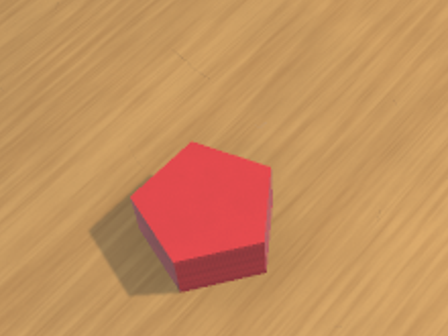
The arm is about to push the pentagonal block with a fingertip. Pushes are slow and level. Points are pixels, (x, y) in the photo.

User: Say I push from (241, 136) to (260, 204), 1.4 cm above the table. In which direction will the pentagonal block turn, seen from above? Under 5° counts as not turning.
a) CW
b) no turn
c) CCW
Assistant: a
